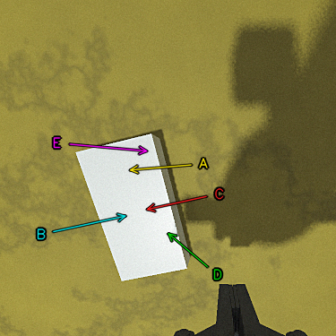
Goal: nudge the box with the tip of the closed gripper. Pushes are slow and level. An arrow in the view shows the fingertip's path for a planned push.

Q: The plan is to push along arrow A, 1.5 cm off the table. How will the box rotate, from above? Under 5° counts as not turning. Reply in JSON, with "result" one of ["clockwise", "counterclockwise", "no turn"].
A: {"result": "counterclockwise"}
